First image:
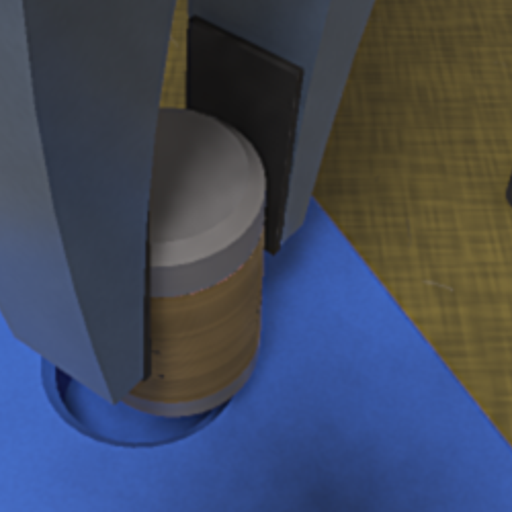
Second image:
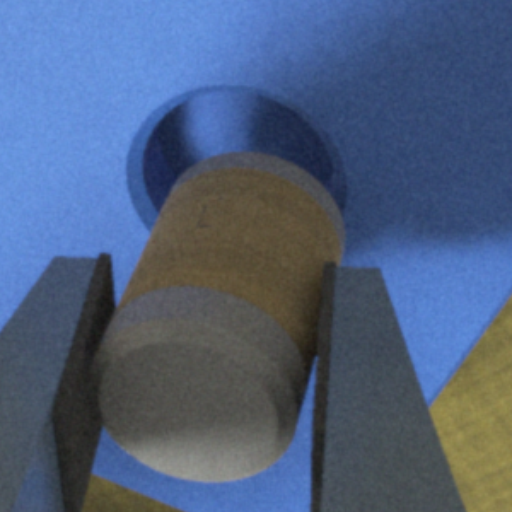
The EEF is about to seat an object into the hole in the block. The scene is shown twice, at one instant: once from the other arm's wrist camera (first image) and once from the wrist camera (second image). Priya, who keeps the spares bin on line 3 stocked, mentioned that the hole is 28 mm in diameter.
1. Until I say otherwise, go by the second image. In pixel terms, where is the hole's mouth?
(235, 184)
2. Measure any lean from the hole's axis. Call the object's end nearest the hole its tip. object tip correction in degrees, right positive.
-4
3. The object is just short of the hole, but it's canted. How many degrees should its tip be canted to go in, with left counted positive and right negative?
+4°
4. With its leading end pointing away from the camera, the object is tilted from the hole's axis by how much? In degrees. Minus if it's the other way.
-1
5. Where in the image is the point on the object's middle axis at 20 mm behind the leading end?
(226, 307)
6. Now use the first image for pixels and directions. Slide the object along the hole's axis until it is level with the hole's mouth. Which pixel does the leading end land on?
(177, 359)
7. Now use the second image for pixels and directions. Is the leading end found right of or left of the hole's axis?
Right
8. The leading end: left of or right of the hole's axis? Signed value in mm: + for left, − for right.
-4
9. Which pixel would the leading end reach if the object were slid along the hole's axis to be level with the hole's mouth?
(259, 211)
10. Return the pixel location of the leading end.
(256, 223)
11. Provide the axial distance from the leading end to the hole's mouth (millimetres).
3
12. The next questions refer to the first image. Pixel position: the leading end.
(176, 348)
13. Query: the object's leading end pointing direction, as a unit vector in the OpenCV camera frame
[-0.03, 0.56, 0.83]
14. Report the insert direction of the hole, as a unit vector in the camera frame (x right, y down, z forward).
[-0.06, 0.61, 0.79]
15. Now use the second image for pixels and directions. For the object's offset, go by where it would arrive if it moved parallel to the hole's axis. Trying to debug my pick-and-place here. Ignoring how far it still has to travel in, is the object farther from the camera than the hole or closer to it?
Farther
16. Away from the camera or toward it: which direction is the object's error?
Away from the camera.
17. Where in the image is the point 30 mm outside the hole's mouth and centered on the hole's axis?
(200, 310)
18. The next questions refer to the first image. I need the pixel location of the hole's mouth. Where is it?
(142, 359)
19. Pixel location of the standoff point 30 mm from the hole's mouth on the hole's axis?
(132, 235)
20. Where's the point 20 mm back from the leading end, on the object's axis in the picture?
(169, 274)
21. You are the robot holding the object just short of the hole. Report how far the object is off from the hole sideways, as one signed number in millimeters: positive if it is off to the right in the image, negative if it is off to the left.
+6 mm
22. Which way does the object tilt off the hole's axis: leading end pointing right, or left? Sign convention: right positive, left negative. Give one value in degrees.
2
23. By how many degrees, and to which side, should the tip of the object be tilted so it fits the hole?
2° to the left
